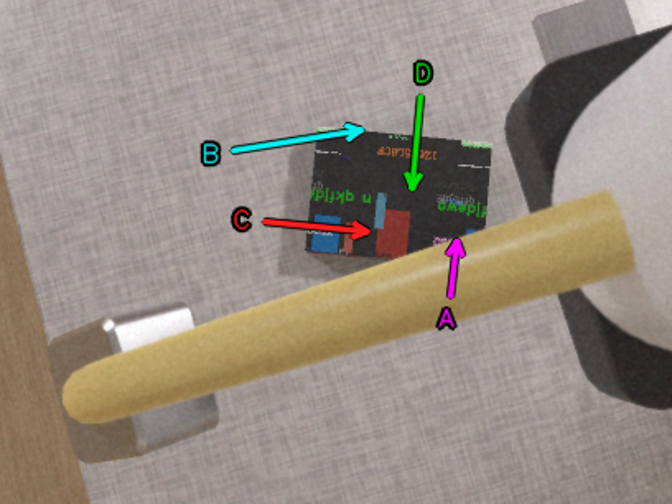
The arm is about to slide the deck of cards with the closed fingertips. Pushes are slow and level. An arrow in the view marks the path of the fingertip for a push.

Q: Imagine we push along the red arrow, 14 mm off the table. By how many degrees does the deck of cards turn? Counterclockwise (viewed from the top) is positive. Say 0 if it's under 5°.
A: 23

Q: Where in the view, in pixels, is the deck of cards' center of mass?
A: (398, 198)

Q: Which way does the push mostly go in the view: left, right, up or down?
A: right

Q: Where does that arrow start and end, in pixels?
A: From (265, 221) to (367, 231)
